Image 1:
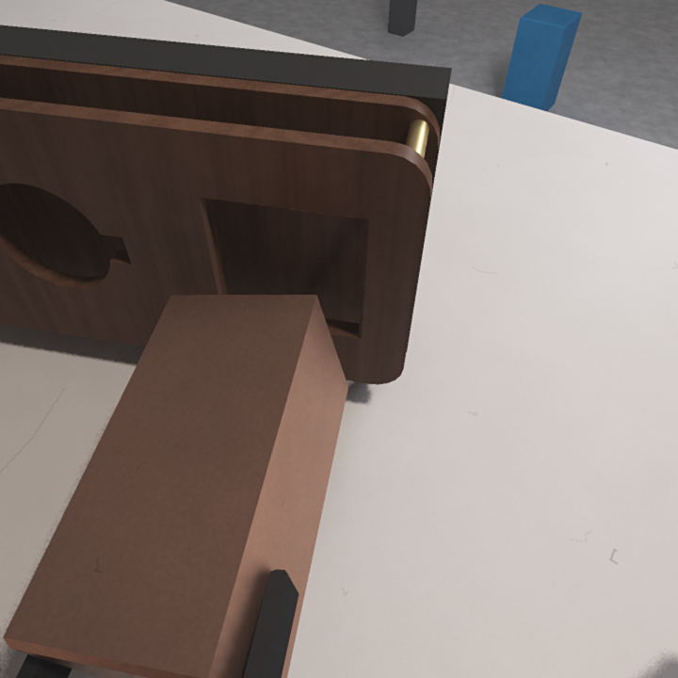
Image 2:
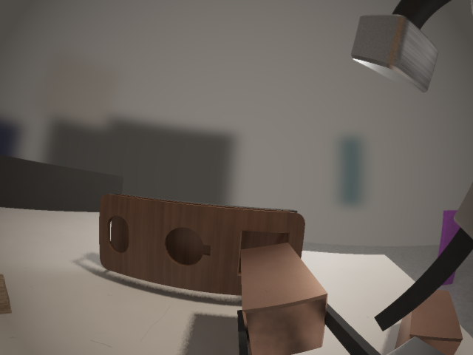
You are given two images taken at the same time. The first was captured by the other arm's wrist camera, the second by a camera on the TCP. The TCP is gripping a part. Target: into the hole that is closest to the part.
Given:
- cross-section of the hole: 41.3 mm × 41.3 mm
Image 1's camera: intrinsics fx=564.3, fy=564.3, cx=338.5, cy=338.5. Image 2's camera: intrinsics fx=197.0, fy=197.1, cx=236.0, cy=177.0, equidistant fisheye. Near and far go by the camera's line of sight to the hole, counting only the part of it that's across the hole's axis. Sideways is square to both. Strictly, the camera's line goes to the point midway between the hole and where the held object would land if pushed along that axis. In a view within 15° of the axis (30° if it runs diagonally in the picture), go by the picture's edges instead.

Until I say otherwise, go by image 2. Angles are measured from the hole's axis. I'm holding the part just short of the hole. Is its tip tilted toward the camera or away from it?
Toward the camera.
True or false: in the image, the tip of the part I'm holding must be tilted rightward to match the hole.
False
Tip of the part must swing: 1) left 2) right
1
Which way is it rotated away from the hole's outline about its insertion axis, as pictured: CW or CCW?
CCW
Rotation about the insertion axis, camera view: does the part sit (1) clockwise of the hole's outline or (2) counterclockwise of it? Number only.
2
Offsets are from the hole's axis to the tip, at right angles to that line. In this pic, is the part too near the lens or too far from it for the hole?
Too far
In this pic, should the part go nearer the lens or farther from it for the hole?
Nearer
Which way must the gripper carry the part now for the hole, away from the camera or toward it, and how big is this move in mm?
Toward the camera, 3 mm.
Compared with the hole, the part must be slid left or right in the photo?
Right
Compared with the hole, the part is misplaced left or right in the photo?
Left
